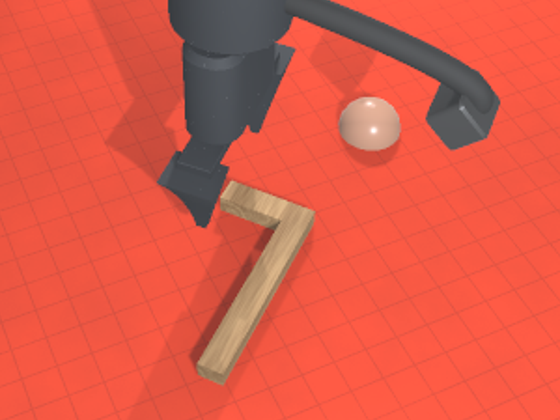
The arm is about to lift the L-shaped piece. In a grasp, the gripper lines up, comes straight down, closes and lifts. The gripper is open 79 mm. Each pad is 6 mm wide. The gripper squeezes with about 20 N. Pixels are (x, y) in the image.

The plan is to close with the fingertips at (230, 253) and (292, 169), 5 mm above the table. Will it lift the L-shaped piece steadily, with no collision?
Yes.
